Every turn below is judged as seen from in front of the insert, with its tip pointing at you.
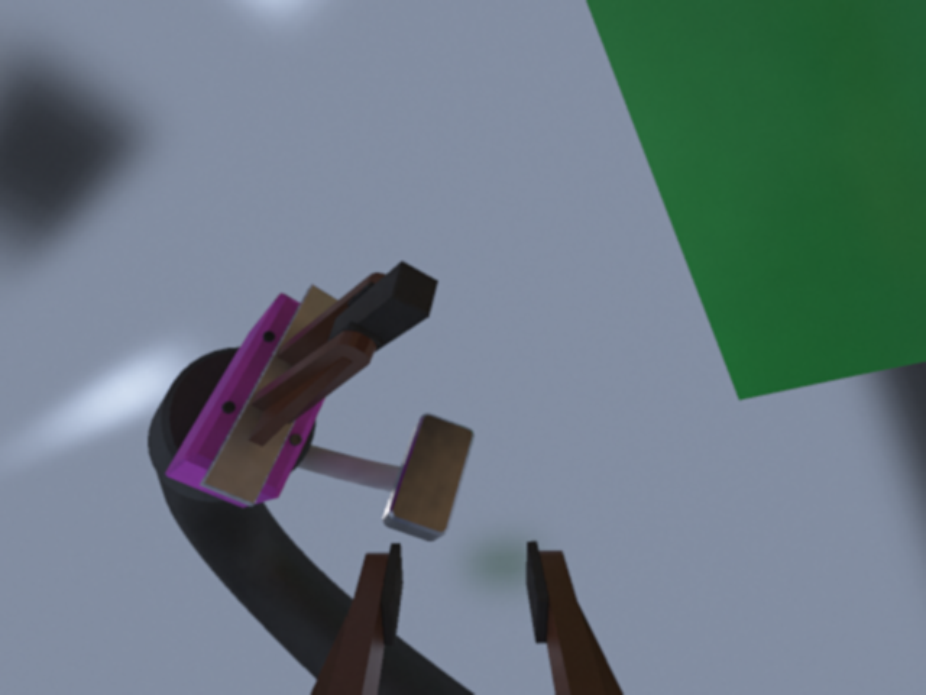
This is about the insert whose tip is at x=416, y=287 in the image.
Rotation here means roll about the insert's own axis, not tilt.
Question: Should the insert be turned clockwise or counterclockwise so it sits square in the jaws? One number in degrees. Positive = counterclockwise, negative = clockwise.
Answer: -6
